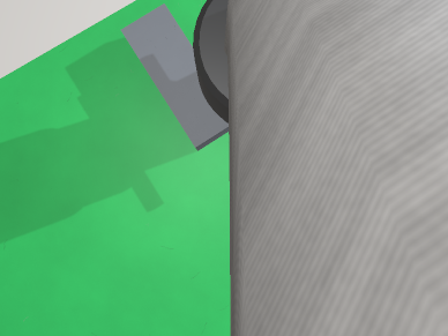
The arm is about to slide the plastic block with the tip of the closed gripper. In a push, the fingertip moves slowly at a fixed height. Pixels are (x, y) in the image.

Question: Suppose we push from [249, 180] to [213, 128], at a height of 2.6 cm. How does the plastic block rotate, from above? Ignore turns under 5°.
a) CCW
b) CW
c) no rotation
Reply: c
